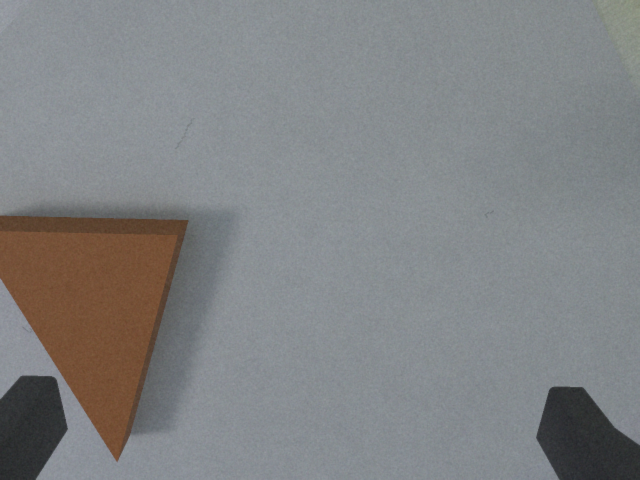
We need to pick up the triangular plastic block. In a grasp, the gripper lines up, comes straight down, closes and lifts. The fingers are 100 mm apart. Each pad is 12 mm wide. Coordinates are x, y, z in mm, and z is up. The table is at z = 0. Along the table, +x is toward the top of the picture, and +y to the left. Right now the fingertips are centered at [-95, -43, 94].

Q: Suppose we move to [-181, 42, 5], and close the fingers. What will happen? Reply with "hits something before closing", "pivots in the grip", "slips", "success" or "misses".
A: success

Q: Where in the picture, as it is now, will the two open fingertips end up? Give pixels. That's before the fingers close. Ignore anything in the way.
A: [10, 416] and [233, 420]

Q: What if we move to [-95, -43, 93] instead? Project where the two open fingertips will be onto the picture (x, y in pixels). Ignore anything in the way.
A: [65, 400] and [539, 410]

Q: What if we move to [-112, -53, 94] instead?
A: [123, 462] and [570, 469]

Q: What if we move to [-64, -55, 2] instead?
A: [203, 157] and [477, 165]

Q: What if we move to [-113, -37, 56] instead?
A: [120, 360] and [454, 367]
